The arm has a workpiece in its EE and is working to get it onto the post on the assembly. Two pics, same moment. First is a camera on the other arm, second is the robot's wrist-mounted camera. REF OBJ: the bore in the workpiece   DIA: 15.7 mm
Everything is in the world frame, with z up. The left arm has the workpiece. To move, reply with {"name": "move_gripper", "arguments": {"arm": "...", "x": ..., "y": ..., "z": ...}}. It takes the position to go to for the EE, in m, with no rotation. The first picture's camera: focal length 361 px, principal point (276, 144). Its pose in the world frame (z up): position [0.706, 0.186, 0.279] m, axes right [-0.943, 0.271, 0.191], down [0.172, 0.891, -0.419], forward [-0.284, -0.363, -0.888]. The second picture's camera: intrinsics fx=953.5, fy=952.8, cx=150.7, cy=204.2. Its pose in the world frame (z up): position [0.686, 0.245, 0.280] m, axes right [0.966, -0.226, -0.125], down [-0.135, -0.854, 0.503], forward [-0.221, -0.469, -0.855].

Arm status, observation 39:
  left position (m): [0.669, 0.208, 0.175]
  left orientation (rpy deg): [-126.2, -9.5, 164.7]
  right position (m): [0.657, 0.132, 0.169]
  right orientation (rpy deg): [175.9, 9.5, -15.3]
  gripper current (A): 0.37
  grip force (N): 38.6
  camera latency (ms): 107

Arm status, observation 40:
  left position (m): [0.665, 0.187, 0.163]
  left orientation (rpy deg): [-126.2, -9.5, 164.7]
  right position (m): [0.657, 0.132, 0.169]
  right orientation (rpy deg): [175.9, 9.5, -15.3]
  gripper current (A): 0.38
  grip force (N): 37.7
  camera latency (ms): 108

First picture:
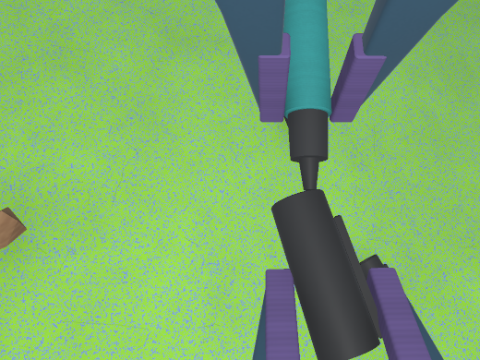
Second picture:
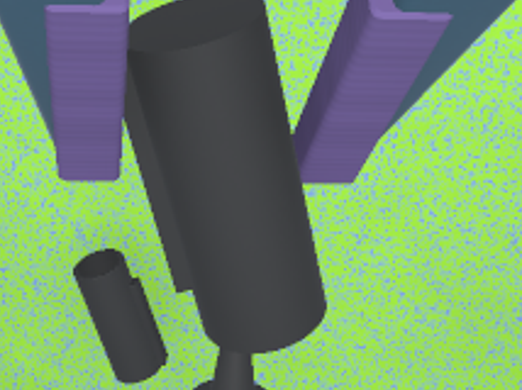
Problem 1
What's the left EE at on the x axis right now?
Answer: 0.665 m
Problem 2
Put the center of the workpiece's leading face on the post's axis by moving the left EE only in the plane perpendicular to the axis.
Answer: {"name": "move_gripper", "arguments": {"arm": "left", "x": 0.661, "y": 0.188, "z": 0.165}}
